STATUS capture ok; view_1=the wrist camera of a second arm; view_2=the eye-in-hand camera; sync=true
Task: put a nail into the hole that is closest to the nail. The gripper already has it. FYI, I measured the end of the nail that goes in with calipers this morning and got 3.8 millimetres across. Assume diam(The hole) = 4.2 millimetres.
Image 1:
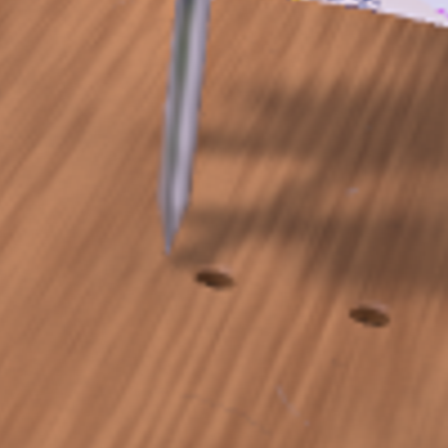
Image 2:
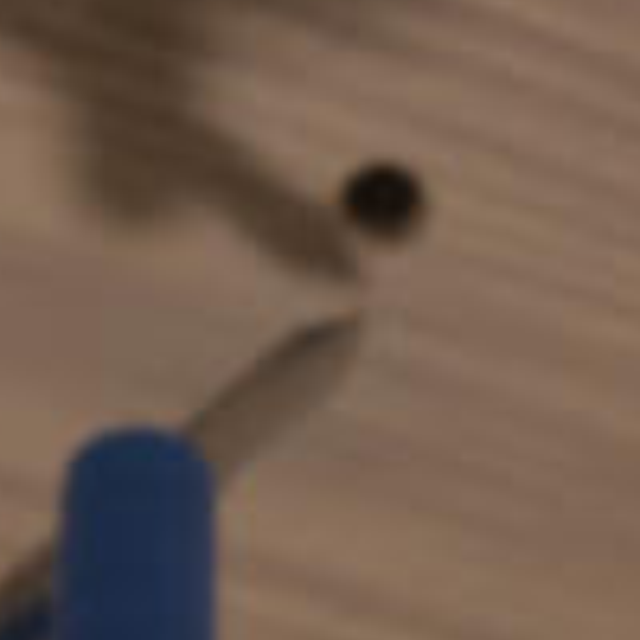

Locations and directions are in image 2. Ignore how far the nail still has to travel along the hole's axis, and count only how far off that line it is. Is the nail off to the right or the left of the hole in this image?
The left

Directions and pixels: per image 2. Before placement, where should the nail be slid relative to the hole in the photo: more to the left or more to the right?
It should be slid more to the right.

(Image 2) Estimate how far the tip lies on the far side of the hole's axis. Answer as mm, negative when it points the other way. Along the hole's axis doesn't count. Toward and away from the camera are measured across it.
5.2

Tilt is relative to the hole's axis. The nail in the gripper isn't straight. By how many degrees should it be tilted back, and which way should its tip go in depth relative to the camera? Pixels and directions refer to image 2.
7.0°, tip toward the camera

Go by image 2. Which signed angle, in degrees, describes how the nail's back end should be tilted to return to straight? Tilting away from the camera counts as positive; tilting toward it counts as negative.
+7.0°

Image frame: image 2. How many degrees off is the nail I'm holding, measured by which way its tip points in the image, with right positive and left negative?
30.1°
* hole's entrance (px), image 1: (216, 276)
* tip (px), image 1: (167, 252)
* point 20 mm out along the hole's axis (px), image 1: (244, 102)
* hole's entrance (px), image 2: (381, 206)
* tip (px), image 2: (365, 316)
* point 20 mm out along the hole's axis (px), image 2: (402, 428)
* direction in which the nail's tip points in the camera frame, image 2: [0.51, -0.19, 0.84]
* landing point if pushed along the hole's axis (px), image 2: (363, 297)
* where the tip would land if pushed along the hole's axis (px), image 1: (164, 268)
